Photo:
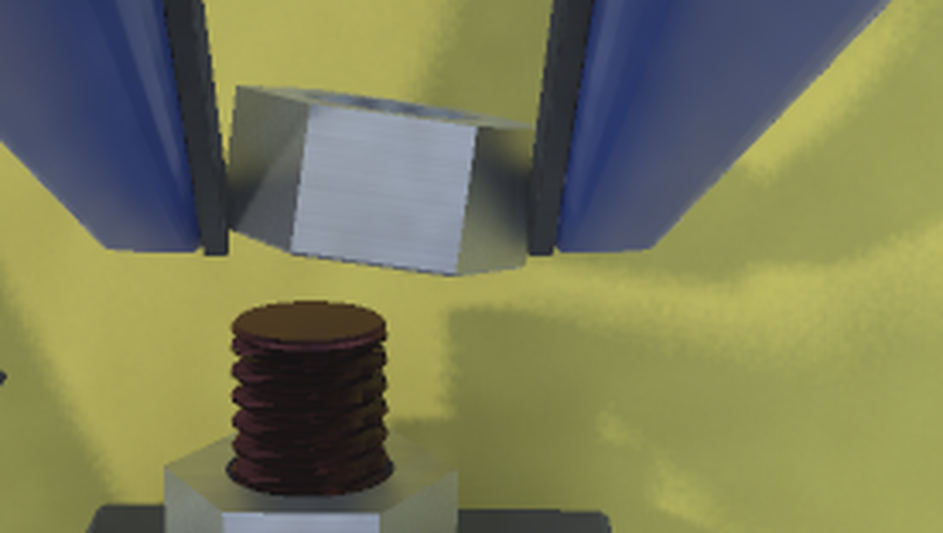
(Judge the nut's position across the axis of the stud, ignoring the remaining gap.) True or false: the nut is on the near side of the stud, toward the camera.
True

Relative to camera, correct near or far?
Far

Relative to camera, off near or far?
Near

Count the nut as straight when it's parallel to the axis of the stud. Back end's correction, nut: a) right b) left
b

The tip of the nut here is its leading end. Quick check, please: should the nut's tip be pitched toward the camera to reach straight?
No

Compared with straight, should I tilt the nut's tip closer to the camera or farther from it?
Farther from the camera.

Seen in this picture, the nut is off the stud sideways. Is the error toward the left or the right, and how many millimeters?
Toward the right, 4.6 mm

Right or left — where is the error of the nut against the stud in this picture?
Right

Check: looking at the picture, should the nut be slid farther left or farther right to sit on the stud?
Farther left
